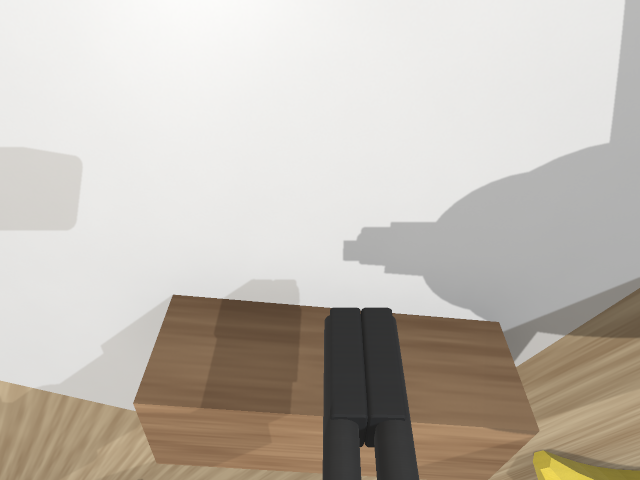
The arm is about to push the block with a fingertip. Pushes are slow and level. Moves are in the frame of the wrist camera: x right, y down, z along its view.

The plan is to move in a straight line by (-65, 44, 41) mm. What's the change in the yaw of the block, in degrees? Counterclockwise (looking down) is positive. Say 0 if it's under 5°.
24

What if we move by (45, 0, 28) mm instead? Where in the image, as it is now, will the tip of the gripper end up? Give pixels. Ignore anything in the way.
(469, 310)

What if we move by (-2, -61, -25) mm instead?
(361, 106)

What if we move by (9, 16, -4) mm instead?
(389, 379)

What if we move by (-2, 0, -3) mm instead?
(353, 327)
